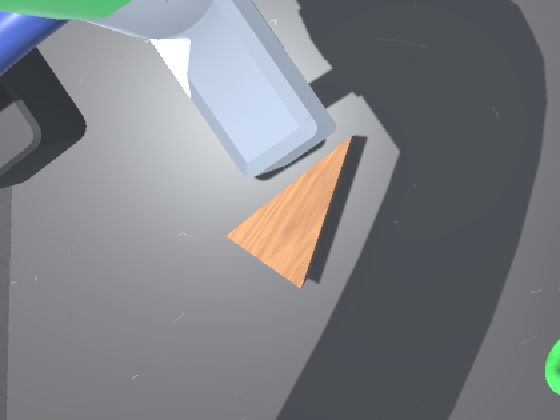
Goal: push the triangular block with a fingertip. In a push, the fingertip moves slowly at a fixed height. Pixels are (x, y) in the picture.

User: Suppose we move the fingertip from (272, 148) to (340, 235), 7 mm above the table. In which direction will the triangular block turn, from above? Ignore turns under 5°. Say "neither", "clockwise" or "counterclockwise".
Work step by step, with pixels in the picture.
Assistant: In the picture, it goes mostly down.
The center of mass is at (296, 217).
The push's line passes right of the center of mass.
Pushing down, right of the center of mass, turns it clockwise.
Answer: clockwise
